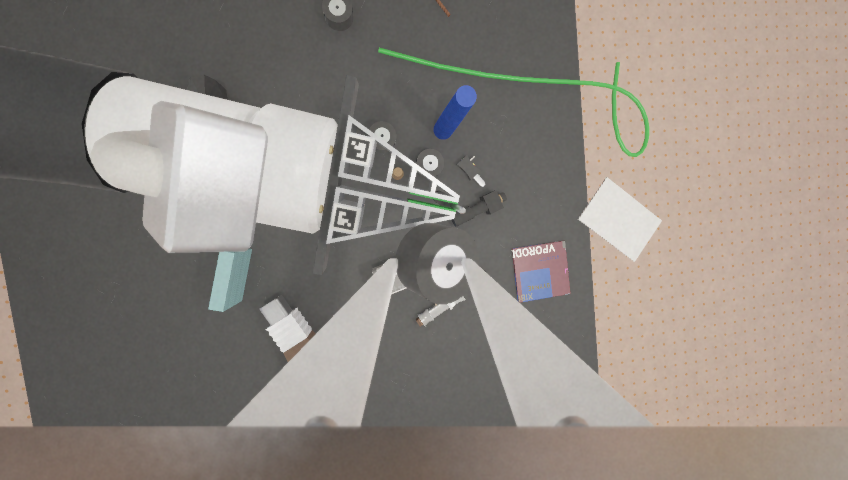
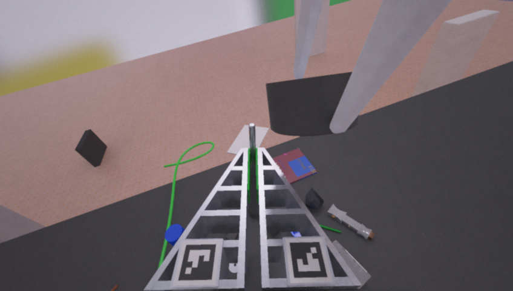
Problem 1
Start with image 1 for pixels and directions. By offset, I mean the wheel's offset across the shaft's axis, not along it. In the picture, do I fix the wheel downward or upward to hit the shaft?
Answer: Fix it upward in the picture.

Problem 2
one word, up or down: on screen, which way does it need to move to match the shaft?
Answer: up

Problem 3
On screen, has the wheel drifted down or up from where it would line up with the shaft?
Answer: Down

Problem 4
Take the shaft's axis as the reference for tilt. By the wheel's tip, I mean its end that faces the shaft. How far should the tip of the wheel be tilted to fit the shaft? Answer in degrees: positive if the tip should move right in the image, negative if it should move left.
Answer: +28°

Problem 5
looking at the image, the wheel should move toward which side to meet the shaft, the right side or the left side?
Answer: the right side

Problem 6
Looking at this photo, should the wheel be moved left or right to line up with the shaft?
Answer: It should be moved right.
